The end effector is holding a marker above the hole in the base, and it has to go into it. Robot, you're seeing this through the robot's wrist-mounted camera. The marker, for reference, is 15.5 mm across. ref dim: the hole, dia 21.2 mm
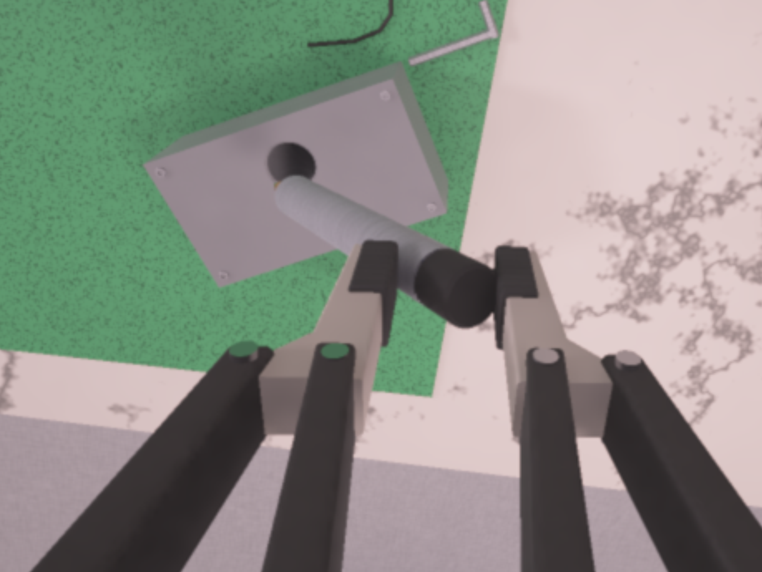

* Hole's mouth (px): [291, 165]
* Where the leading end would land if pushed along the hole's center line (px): [291, 163]
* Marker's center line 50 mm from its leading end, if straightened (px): [236, 237]

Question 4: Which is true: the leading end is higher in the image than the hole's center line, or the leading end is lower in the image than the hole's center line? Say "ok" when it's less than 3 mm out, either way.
ok

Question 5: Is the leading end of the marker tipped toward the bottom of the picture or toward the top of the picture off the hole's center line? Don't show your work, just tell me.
Down

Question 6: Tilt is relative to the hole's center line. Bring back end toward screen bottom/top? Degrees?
Toward screen bottom, 7.0°
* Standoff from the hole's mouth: 26.1 mm
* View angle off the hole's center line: 23.8 deg
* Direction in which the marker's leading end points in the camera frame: [-0.59, -0.23, 0.77]

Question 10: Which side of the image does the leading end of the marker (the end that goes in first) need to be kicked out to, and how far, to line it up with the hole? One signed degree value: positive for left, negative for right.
-31.7°

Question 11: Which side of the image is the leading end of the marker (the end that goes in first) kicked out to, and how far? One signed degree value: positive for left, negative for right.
31.7°
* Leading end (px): [275, 184]
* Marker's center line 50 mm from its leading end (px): [318, 209]
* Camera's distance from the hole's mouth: 30.0 cm
